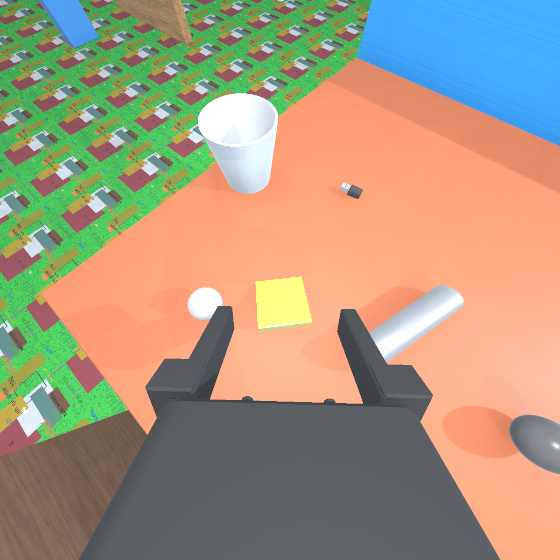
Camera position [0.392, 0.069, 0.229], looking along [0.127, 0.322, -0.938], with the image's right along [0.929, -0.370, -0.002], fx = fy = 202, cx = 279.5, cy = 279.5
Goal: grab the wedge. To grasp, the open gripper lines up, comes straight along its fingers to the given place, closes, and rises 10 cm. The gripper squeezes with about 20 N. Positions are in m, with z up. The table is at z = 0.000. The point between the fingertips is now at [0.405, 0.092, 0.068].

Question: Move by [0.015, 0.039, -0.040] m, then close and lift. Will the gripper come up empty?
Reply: Yes.

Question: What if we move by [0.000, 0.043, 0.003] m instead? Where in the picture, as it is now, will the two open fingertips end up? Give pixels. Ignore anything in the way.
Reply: [218, 270] and [315, 272]

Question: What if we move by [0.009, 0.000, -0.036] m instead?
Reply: [251, 320] and [337, 322]
